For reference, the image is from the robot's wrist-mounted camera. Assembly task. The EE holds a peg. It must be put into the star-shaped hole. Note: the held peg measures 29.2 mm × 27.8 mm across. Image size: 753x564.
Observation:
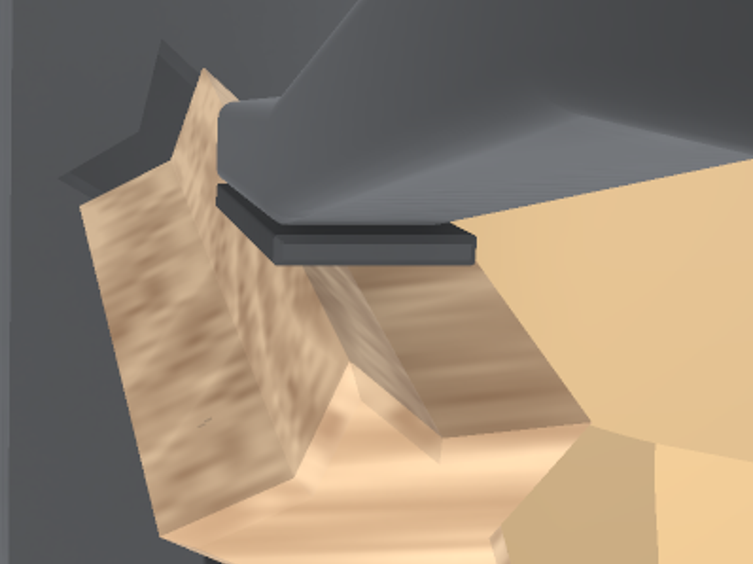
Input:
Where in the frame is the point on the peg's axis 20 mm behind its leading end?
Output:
(284,314)
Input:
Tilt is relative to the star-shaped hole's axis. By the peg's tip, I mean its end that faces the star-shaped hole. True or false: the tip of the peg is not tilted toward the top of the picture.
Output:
False
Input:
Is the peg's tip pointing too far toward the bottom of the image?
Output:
No
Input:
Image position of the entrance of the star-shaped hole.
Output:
(201,178)
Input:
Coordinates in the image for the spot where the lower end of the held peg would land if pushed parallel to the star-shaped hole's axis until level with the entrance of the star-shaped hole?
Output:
(203,178)
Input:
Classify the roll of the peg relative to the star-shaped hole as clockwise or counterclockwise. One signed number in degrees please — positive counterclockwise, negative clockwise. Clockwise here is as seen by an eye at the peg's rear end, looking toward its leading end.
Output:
0
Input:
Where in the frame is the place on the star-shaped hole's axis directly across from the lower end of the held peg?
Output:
(229,198)
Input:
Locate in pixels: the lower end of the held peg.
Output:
(231,197)
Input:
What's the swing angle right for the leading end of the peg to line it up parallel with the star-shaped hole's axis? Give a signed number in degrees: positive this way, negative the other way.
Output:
1
